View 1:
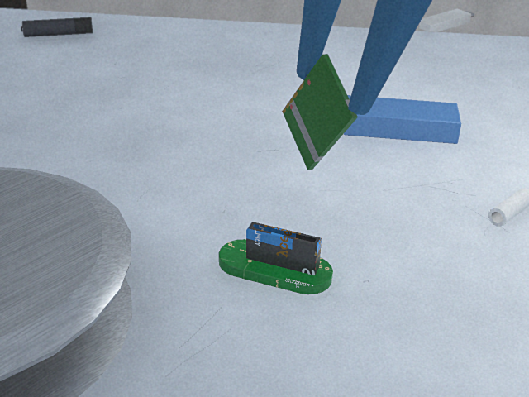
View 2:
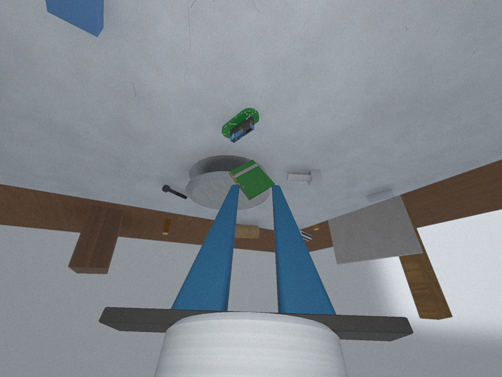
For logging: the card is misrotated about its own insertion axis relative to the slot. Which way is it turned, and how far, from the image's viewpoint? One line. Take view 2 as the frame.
clockwise 41 degrees
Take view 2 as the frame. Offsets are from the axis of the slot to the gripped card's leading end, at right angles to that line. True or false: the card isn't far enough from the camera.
True
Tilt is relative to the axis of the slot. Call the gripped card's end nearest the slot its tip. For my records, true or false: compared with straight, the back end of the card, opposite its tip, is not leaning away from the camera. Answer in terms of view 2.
True
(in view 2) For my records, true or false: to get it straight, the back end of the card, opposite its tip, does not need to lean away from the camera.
False
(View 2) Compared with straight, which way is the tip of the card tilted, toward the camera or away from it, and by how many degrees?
Away from the camera, 11°
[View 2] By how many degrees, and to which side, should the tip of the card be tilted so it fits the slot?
31° to the right
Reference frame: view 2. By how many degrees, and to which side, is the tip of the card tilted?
31° to the left
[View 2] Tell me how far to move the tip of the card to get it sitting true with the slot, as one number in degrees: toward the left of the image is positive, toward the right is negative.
-31°
